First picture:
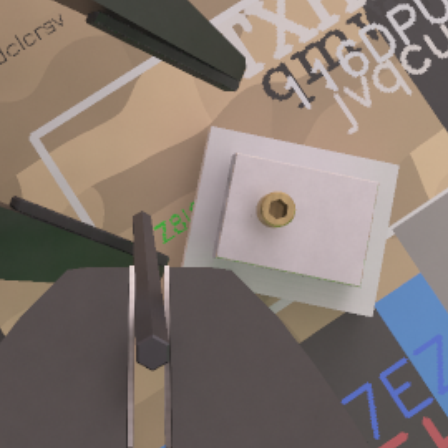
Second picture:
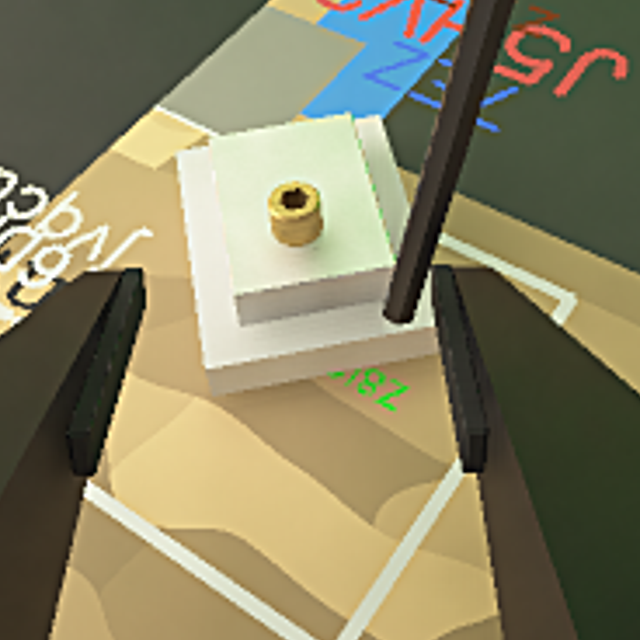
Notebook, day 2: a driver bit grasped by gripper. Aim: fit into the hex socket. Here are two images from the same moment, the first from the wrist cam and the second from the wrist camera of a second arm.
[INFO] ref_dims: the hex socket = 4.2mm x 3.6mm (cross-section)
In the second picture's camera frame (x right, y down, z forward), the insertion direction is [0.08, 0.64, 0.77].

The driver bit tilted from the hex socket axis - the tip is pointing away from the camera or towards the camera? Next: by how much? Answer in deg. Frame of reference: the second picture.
Towards, 4 degrees
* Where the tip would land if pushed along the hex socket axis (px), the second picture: [398, 349]
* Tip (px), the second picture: [398, 313]
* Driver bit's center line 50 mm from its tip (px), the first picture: [147, 288]
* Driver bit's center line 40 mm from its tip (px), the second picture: [487, 15]

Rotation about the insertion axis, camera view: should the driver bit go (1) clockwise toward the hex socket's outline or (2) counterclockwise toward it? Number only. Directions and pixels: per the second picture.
1

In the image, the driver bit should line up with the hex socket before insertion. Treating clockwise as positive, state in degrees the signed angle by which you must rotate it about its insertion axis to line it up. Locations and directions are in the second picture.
+12°
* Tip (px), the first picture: [141, 220]
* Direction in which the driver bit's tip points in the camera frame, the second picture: [-0.12, 0.69, 0.71]

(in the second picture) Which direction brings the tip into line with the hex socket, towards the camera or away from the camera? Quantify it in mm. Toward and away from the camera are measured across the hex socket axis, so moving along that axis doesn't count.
Away, 24.8 mm

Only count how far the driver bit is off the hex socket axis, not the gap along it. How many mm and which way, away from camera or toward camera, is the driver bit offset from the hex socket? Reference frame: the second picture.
24.8 mm toward the camera.

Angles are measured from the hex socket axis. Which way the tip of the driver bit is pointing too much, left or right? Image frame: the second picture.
It points too much to the left.

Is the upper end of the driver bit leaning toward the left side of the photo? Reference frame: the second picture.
No
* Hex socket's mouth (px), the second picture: [294, 199]

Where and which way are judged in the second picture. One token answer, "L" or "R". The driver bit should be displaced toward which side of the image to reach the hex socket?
L
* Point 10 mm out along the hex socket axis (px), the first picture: [287, 206]
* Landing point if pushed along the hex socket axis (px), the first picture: [141, 222]
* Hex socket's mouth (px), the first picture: [278, 209]
